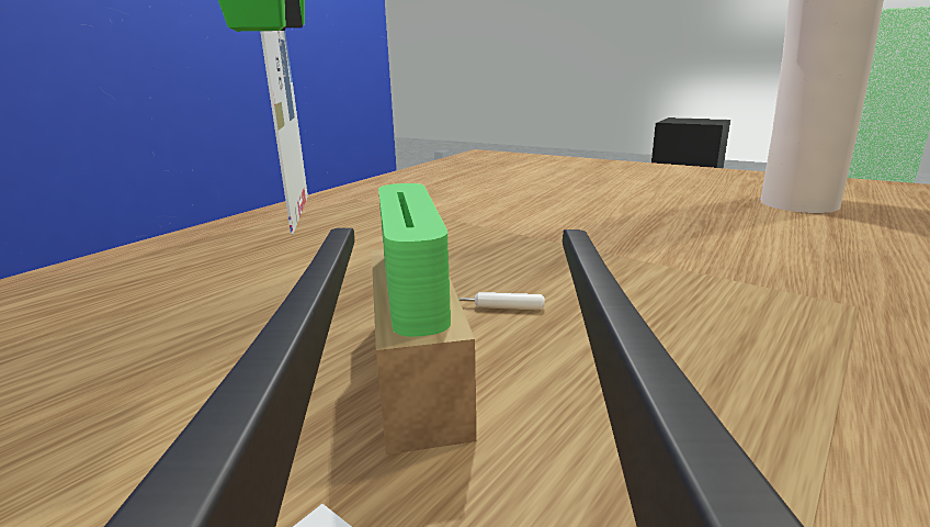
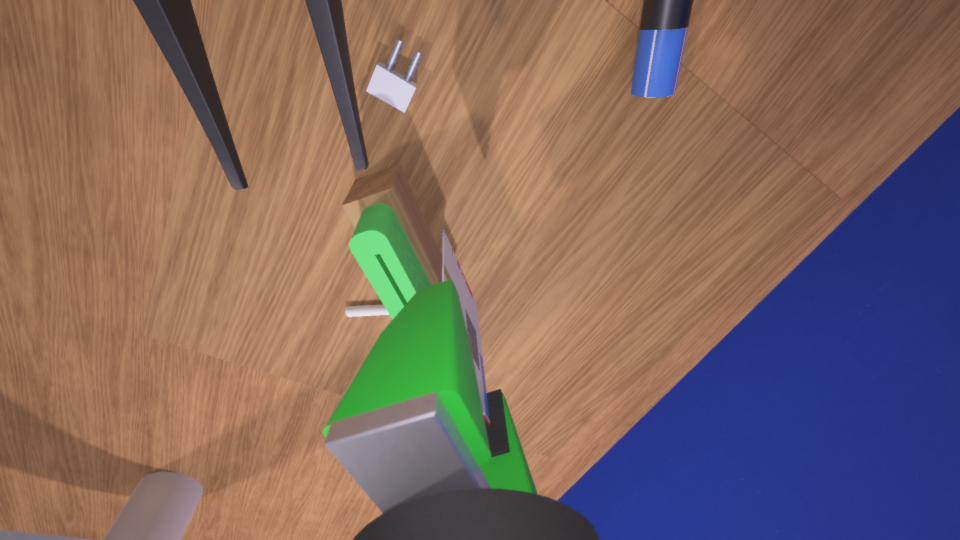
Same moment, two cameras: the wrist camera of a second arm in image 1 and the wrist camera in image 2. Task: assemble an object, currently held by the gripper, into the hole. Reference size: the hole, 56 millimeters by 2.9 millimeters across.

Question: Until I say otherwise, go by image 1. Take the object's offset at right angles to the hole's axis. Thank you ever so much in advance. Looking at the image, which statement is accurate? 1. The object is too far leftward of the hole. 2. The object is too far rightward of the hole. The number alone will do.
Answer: 1
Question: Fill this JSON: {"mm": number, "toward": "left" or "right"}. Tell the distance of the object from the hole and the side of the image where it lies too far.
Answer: {"mm": 40.6, "toward": "left"}
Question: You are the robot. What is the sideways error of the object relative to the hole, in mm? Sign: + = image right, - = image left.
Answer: -40.6 mm
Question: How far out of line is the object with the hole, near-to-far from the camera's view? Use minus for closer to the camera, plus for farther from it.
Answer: -1.4 mm
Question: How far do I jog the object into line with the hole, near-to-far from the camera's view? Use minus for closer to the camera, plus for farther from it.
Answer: +1.4 mm
